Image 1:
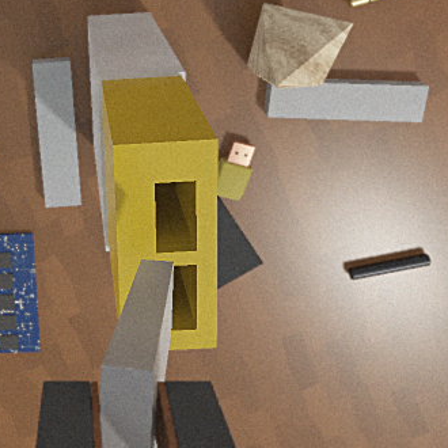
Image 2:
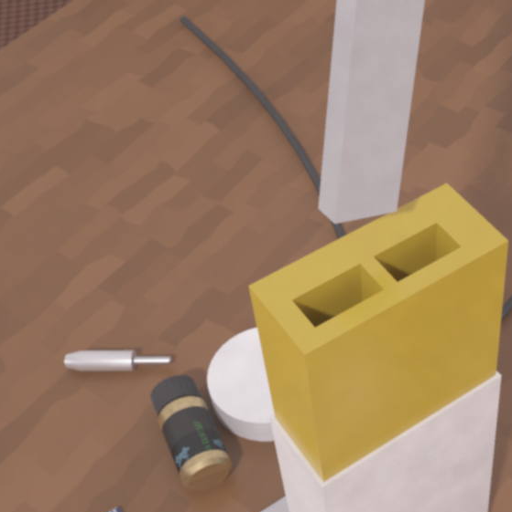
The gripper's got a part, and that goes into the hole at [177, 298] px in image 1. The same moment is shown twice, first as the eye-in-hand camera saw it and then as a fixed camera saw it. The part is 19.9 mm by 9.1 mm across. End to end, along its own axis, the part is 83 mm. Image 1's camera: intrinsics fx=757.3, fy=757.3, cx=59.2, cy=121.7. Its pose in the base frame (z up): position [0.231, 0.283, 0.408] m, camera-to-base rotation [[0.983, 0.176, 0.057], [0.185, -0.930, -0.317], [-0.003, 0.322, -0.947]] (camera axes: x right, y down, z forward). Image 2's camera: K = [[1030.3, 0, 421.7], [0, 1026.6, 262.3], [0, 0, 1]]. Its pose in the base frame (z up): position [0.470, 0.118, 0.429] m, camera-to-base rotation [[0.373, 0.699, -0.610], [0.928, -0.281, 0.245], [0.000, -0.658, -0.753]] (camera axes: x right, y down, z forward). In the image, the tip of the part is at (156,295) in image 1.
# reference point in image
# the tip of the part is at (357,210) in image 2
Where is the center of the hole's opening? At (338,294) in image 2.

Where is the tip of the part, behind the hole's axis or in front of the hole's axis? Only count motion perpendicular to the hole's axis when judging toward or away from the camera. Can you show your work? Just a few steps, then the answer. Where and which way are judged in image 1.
Image 1: tip at (156,295), hole at (177,298)
Image 2: tip at (357,210), hole at (338,294)
Let g be the gap along the axis, d the offset away from image 1's camera, and s the offset to the right in image 1
s ≈ -5.8 mm
In image 1 it looks -2.1 mm out along the axis: 0.54 g + 0.84 d + 0.02 s = -2.1
In image 2 it looks 22.9 mm out along the axis: 0.64 g - 0.49 d - 0.59 s = 22.9
Solving: g = 19.2 mm, d = -14.7 mm
Answer: in front
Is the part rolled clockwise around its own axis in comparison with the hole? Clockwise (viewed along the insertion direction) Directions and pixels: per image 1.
yes
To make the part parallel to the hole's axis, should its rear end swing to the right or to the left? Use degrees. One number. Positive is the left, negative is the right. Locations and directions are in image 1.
-6
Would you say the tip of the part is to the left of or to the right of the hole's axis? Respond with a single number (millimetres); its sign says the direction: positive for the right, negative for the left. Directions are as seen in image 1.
-5.8
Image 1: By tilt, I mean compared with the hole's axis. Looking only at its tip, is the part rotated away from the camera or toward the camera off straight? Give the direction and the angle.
Away from the camera, 18°
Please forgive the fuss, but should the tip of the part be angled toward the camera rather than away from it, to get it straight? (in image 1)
Yes
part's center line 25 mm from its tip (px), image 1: (149,322)
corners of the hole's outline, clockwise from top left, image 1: (156,266), (196,264), (197,329), (158,331)
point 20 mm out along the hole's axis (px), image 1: (187,336)
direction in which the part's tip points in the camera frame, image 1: [0.19, -0.05, 0.98]
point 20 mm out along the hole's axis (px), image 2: (333,247)
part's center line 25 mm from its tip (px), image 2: (366,127)
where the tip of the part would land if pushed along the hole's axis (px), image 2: (360,255)
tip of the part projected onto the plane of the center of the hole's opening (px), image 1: (148,261)
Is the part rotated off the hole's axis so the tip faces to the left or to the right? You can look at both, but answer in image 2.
left
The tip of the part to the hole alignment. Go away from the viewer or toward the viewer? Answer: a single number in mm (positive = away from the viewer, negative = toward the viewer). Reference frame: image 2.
-14.0
